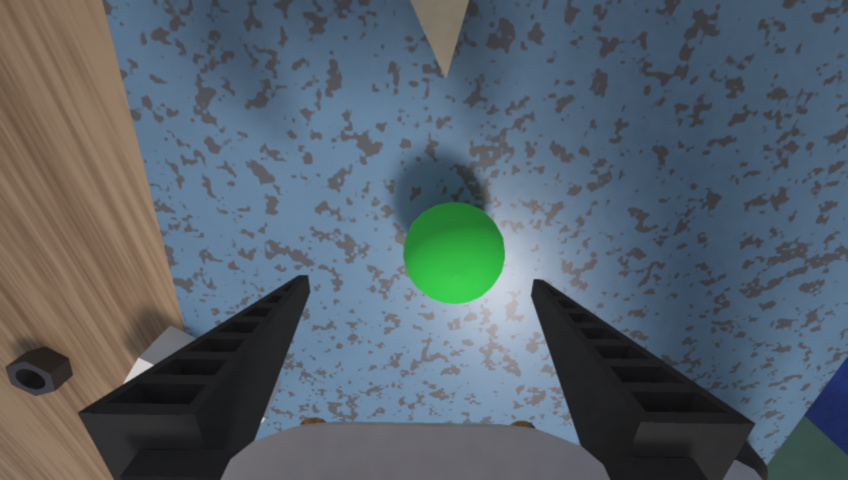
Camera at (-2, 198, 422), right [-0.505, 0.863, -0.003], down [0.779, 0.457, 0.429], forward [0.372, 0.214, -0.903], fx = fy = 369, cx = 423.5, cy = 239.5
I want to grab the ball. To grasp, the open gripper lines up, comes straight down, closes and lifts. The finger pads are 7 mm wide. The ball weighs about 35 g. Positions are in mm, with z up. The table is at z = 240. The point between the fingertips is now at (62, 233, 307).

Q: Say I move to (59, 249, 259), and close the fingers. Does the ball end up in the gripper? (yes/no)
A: yes
